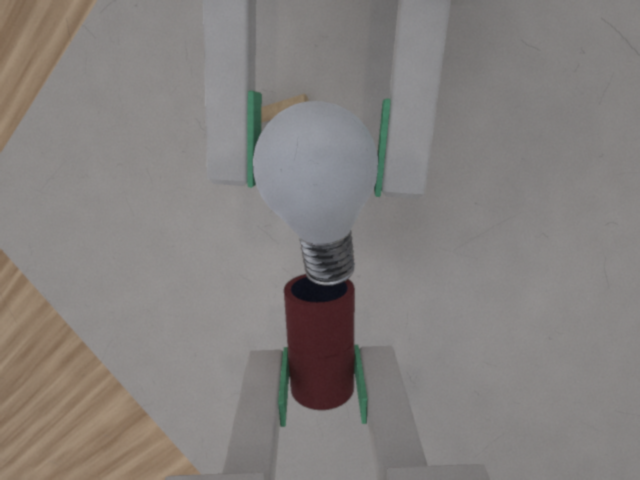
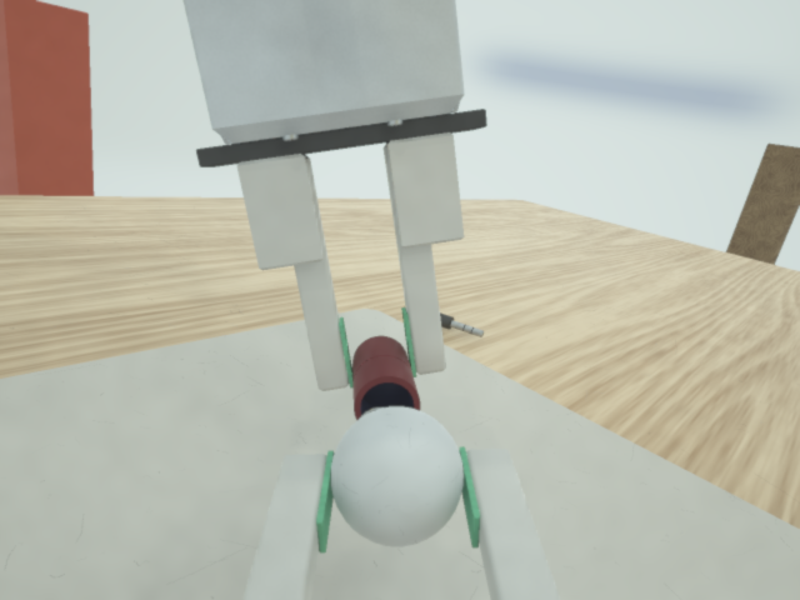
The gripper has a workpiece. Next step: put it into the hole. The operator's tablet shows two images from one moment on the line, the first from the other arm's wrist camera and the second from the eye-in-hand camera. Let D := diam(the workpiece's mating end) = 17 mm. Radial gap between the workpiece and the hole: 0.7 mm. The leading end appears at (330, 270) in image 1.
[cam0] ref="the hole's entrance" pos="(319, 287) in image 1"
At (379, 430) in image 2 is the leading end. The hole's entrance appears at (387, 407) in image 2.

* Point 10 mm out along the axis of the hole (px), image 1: (318, 259)
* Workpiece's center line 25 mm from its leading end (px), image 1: (321, 205)
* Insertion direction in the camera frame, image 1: [0.03, 0.93, 0.38]
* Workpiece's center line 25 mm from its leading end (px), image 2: (390, 456)
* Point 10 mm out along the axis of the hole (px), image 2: (389, 421)
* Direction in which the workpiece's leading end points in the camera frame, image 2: [-0.16, -0.05, 0.99]
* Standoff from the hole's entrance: 2.7 mm
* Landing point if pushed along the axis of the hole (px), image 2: (379, 426)
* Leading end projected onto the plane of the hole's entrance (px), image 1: (330, 277)
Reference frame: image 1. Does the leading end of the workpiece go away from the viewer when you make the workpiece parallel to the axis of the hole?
No
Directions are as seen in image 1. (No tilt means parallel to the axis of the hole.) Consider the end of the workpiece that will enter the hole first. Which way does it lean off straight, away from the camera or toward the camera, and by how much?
Away from the camera, 12°
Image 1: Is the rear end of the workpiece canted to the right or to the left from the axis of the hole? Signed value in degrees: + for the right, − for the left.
-6
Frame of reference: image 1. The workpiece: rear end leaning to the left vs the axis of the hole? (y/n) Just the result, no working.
Yes
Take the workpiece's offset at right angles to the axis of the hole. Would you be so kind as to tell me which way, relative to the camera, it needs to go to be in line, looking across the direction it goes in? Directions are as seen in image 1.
Toward the camera
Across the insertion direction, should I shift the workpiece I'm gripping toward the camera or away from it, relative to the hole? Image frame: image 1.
I should shift it toward the camera.
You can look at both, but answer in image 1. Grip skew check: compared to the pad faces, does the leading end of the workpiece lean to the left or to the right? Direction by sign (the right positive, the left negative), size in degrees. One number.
+9
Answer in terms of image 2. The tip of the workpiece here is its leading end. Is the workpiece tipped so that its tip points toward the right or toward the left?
Its tip points toward the left.
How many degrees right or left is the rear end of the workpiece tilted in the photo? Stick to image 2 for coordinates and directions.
5° right.
